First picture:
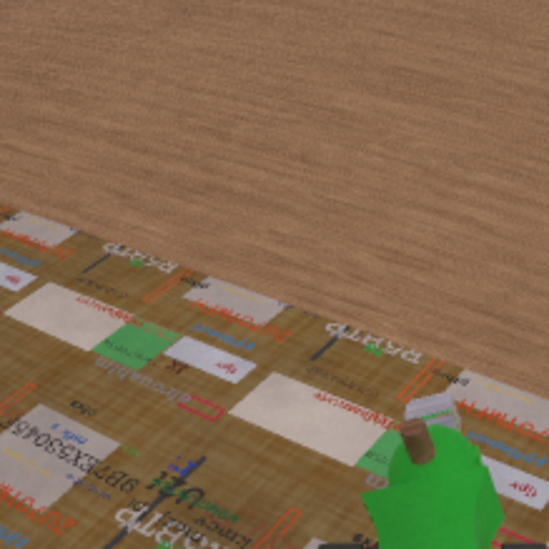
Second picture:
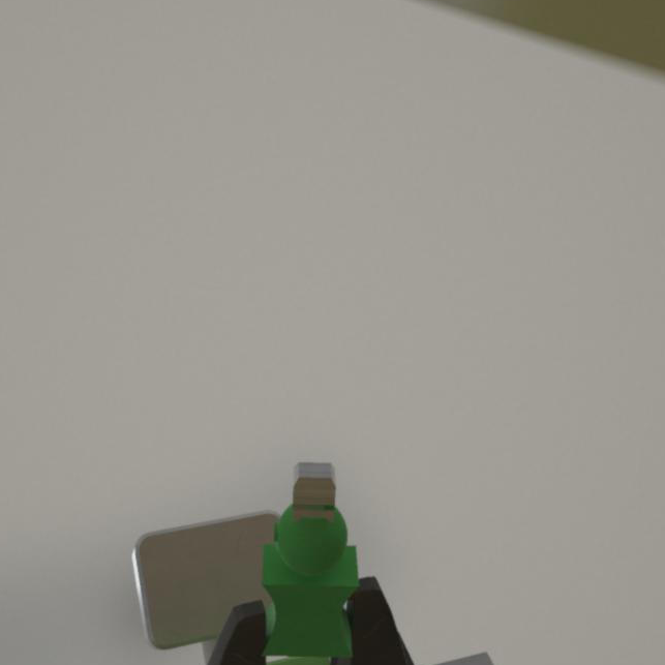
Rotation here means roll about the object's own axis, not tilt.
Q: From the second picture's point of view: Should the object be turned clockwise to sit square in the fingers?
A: no
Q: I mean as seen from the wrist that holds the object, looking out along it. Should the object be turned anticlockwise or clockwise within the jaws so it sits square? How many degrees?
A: 17 deg clockwise
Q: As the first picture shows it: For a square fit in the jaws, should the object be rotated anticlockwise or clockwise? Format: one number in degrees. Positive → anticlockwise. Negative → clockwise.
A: -17
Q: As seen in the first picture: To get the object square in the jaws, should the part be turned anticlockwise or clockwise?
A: clockwise
